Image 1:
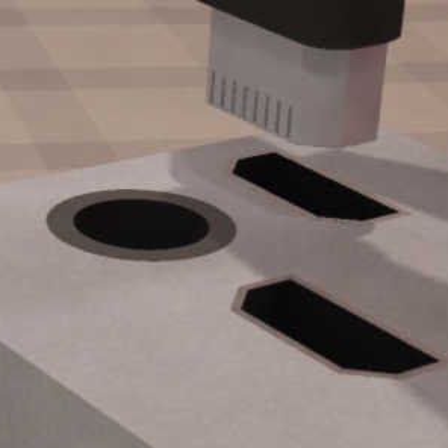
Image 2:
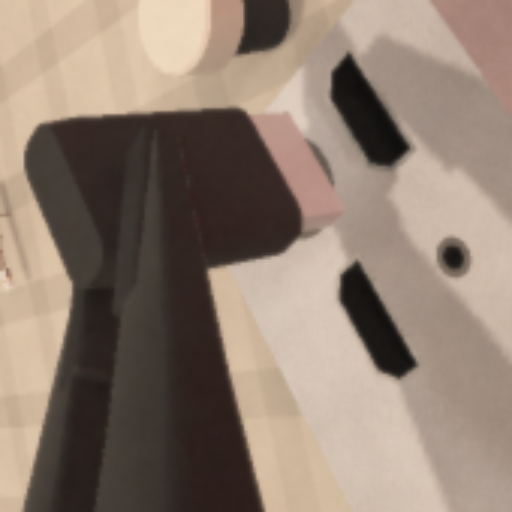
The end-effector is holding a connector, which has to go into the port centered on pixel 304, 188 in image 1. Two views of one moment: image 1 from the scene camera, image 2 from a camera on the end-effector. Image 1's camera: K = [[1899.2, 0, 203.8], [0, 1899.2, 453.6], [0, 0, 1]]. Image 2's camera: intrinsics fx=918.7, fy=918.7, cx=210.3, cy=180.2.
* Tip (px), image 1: [279, 117]
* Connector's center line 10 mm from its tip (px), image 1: [287, 28]
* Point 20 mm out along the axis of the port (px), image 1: [321, 21]
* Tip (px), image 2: [304, 173]
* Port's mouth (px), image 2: [364, 114]
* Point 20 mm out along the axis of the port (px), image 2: [285, 120]
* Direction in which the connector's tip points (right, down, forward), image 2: [0.78, -0.10, 0.62]
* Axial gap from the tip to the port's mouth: 11.7 mm
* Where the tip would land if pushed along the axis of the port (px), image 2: [348, 168]
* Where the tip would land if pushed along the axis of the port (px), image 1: [270, 217]
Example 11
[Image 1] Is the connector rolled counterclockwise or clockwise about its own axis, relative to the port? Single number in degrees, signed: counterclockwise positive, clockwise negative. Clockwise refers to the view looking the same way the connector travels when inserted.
0
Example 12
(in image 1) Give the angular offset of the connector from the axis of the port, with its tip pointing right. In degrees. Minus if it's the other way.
0
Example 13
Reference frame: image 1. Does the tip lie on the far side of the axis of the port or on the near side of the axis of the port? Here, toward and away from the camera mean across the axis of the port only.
Near side
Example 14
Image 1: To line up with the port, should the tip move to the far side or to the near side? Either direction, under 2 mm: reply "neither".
Far side
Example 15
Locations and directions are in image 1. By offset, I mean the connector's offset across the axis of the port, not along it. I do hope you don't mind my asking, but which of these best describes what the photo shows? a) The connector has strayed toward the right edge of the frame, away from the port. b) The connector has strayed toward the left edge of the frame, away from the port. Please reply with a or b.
b
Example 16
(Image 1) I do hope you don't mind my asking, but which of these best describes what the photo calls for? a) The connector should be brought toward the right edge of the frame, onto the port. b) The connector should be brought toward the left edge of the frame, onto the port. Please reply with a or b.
a
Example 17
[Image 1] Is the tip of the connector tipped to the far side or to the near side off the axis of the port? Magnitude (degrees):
0°
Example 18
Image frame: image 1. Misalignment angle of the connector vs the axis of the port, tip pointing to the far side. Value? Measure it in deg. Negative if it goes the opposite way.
0
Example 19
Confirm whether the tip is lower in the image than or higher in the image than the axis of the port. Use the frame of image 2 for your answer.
Lower
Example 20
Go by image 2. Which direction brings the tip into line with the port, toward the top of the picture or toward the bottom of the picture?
Up
